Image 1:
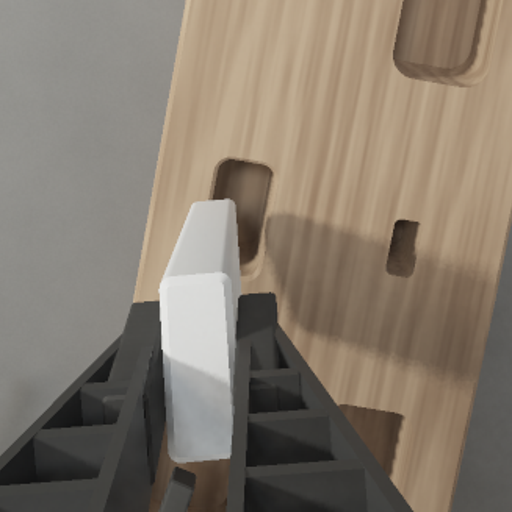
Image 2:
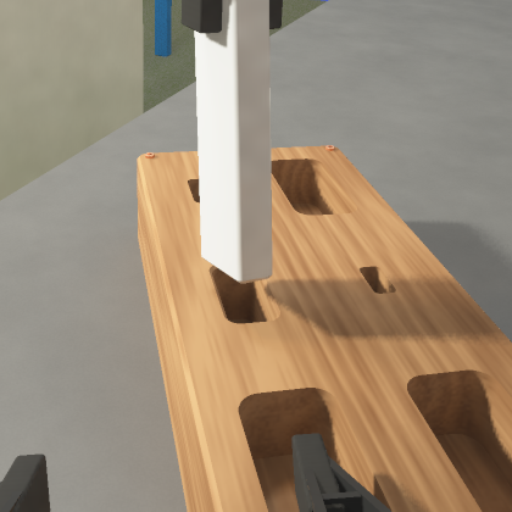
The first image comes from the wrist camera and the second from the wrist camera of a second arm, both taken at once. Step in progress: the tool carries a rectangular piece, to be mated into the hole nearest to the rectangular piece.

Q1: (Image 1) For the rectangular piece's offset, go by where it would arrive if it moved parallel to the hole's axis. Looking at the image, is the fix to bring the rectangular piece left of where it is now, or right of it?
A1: The fix is to bring it right.

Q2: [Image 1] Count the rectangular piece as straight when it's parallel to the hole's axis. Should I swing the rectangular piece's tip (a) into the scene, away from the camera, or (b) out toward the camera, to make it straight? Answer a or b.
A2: b

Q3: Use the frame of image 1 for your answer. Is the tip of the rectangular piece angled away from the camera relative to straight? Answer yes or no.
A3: yes

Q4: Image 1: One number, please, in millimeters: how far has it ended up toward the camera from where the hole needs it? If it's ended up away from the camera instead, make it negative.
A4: -5.0 mm

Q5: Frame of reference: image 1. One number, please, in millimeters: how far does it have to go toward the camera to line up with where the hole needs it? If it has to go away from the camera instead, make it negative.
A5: +5.0 mm

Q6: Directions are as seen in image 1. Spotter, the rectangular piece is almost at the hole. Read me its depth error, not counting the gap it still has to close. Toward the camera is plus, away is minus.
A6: -5.0 mm

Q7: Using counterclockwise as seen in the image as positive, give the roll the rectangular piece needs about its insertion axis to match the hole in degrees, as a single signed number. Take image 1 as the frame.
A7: -14

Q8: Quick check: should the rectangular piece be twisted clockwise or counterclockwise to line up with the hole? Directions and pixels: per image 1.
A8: clockwise

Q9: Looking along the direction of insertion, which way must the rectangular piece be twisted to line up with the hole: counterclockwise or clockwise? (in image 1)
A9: clockwise
